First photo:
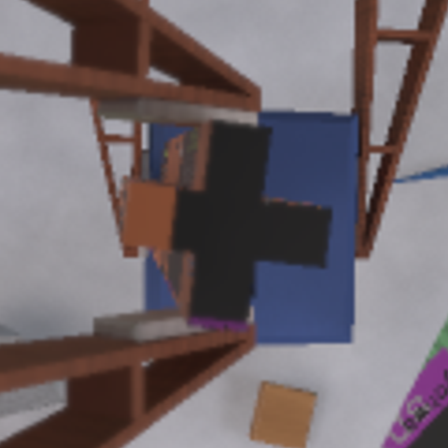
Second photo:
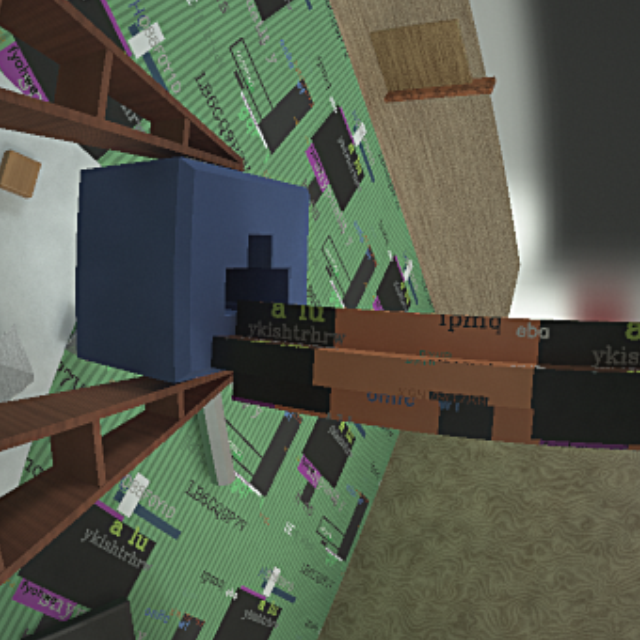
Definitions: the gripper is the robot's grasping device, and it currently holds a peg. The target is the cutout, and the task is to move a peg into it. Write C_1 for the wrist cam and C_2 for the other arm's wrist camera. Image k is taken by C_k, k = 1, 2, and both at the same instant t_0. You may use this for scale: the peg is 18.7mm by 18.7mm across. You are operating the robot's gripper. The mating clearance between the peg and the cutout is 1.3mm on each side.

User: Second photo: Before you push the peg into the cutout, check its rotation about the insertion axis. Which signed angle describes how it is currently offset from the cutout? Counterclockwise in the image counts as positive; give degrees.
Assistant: -6°
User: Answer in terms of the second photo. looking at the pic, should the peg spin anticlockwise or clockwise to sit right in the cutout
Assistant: anticlockwise
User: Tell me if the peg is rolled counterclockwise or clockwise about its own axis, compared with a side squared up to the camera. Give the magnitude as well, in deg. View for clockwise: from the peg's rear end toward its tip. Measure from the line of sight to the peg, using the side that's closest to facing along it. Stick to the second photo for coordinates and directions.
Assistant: counterclockwise, 7 degrees
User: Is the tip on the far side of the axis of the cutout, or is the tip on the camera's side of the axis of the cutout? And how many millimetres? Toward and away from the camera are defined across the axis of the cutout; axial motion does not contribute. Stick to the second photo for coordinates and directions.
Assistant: camera's side, 4 mm
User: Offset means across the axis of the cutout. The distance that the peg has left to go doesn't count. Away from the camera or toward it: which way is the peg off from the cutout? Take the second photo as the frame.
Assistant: toward
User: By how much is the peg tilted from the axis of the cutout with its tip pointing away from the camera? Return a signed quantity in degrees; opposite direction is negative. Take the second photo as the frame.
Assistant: -1
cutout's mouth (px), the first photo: (234, 233)
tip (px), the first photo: (172, 198)
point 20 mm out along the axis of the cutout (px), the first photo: (249, 239)
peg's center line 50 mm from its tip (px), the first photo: (194, 209)
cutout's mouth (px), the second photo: (260, 289)
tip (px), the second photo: (243, 349)
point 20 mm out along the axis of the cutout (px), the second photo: (352, 295)
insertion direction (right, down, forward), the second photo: [-0.92, -0.01, 0.39]
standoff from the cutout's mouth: 0 mm
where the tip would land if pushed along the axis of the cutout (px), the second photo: (241, 349)
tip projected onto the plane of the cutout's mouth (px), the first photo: (172, 198)
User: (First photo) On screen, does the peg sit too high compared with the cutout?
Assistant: Yes
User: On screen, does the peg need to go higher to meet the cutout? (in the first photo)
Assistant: No
